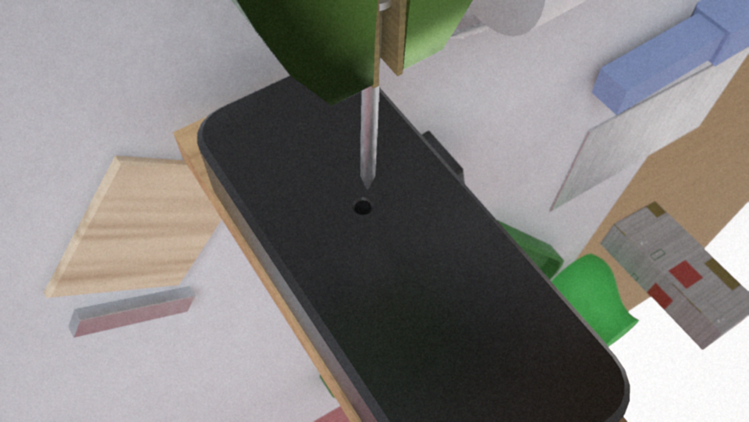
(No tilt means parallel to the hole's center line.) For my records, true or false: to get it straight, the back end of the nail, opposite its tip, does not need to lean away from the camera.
True

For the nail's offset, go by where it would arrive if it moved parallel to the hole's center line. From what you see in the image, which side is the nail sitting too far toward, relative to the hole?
The right

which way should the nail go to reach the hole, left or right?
left
